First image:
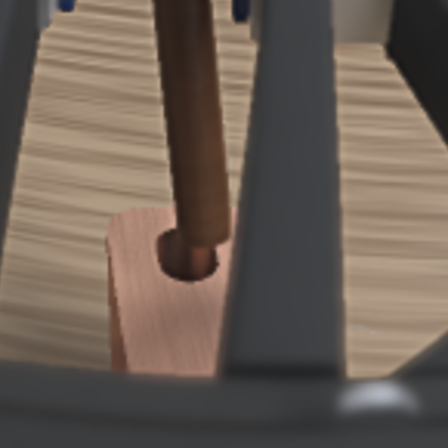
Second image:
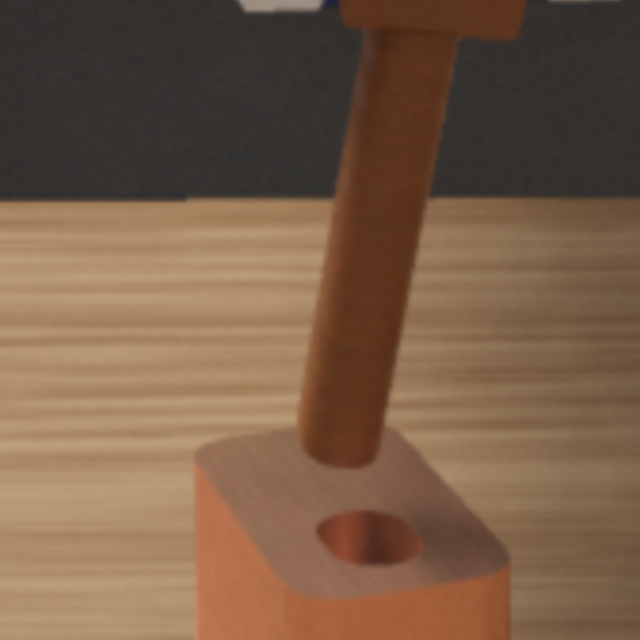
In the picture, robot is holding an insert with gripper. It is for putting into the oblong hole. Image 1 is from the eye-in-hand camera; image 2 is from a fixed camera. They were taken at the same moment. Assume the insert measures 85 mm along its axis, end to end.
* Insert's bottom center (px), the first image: (205, 229)
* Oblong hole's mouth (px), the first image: (186, 253)
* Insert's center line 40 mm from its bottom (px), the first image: (184, 23)
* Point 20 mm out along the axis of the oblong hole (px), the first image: (190, 177)
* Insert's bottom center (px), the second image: (337, 434)
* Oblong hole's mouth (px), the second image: (369, 538)
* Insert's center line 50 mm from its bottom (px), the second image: (405, 66)
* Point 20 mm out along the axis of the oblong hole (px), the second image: (368, 379)
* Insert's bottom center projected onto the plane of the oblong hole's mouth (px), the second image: (337, 523)
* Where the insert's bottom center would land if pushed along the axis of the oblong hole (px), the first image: (202, 271)
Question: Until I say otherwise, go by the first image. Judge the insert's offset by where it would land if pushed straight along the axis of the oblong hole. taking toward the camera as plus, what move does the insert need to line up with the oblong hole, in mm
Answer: -5 mm
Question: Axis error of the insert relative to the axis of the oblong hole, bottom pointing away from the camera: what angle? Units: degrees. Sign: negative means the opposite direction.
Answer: -13
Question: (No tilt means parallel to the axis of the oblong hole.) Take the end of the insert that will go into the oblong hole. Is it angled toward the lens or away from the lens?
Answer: Toward the lens
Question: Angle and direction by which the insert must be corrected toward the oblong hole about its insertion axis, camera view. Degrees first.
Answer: 12° counterclockwise
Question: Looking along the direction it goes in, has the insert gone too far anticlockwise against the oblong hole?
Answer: No
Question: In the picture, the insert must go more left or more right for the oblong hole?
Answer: More left
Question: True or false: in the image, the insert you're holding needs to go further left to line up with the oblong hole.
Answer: True
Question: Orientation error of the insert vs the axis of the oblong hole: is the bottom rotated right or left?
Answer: Right
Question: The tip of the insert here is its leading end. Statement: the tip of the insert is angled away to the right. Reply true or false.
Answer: true
